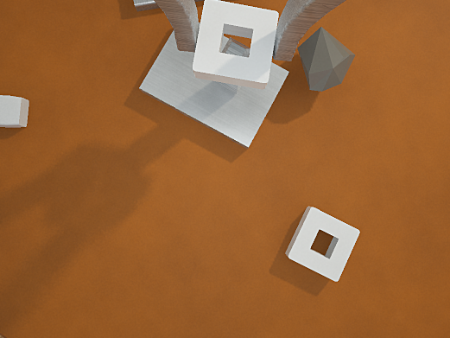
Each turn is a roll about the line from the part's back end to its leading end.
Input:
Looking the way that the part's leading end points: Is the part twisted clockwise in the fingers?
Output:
Yes
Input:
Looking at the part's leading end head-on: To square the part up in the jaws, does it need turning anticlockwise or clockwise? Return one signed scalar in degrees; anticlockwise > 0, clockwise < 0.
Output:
-5
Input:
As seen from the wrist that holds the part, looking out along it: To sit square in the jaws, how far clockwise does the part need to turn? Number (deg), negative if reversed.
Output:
-5
